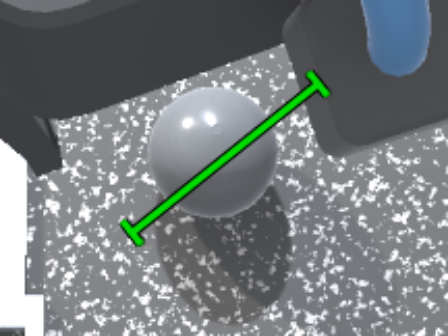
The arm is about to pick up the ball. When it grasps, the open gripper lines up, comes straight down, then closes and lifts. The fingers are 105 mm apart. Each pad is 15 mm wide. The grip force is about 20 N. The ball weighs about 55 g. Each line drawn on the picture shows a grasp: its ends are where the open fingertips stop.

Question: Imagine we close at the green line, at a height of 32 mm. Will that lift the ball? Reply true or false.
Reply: true
